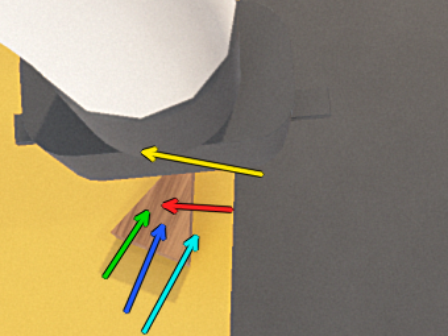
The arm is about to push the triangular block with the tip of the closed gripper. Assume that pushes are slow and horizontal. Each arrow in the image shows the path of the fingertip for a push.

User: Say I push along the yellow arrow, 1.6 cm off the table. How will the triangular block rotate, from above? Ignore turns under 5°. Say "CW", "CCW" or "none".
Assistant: CCW
